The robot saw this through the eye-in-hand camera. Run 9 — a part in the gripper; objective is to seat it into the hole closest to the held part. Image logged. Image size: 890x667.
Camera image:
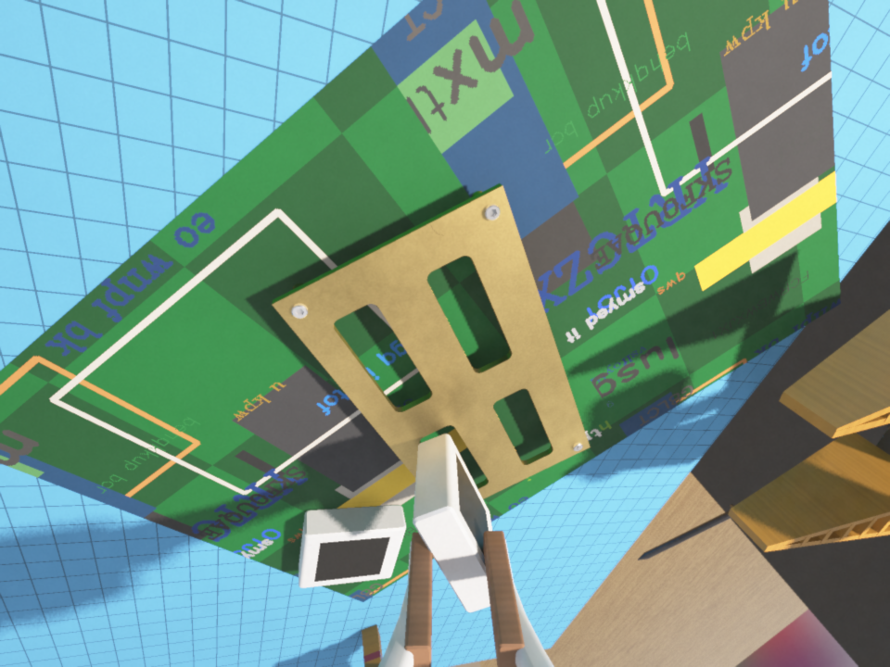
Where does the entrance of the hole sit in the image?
[456, 463]

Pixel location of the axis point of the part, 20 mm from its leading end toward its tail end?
[457, 516]

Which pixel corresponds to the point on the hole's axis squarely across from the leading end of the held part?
[461, 477]

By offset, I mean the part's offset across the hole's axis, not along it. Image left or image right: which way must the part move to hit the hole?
Image right

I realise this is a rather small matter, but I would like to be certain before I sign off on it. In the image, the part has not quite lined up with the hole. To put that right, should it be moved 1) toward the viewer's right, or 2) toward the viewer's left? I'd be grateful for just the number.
1

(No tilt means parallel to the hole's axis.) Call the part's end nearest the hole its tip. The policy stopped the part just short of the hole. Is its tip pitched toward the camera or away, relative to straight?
Its tip is pitched away from the camera.

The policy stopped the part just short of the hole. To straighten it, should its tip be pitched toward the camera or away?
Its tip should be pitched toward the camera.

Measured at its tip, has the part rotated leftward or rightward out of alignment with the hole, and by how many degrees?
Rightward, 9°

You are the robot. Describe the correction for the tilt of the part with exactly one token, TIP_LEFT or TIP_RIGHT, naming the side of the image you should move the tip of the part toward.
TIP_LEFT

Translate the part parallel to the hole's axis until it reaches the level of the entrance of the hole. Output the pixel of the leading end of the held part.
[450, 466]

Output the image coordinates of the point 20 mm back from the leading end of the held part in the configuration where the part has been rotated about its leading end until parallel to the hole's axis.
[468, 523]

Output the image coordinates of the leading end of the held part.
[454, 479]

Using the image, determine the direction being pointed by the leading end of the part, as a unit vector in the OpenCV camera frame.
[-0.02, -0.35, 0.94]

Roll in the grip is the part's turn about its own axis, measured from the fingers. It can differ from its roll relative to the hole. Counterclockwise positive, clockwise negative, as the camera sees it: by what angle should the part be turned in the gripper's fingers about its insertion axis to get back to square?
-23°

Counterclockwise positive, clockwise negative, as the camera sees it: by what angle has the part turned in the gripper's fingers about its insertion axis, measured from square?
23°

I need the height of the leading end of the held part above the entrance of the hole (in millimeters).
7.2

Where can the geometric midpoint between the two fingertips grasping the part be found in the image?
[457, 540]
